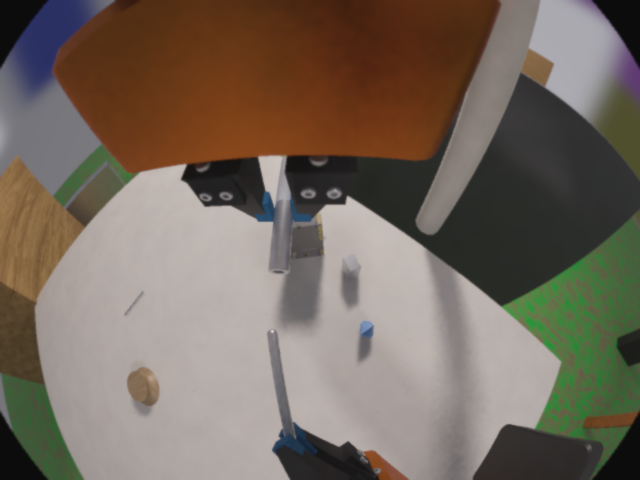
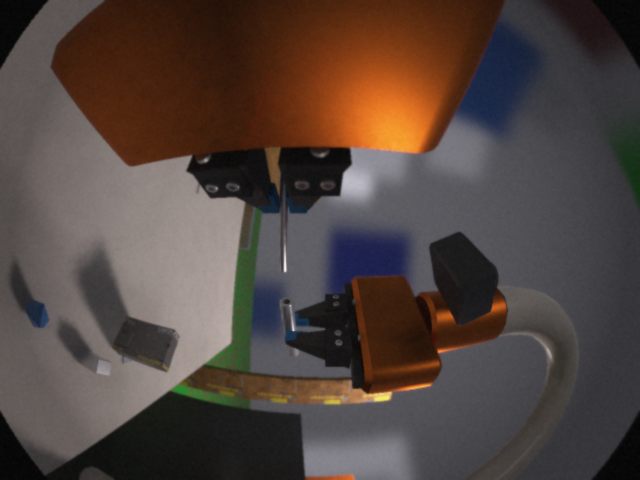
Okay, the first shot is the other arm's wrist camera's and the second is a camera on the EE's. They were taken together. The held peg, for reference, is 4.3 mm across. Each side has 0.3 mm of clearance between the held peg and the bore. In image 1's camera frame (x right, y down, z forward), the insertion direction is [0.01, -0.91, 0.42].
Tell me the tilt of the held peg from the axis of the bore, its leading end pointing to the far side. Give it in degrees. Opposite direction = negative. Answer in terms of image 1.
8

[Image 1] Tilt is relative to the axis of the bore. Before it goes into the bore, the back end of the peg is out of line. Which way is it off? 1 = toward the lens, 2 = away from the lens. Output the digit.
1

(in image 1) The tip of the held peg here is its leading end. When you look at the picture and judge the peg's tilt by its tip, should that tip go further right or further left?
The tip should go further right.

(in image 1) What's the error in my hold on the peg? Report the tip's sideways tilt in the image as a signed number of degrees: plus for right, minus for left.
-9°
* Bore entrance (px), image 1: (278, 271)
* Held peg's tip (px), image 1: (271, 329)
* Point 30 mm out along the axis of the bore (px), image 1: (275, 343)
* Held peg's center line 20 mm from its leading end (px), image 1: (278, 377)
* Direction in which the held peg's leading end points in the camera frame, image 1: [-0.18, -0.85, 0.50]
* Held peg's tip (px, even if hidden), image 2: (283, 271)
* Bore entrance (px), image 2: (286, 301)
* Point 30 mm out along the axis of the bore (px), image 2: (282, 265)
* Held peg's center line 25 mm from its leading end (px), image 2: (283, 239)
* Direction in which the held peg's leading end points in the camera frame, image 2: [-0.11, 0.76, 0.64]
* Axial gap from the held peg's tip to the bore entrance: 24.3 mm
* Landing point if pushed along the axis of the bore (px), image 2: (286, 299)
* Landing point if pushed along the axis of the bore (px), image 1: (275, 271)

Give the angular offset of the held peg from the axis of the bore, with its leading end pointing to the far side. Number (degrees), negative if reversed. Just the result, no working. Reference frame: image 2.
12

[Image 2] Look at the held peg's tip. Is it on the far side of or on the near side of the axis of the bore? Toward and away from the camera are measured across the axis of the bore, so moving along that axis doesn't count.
Far side

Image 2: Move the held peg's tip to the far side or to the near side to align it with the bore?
Near side
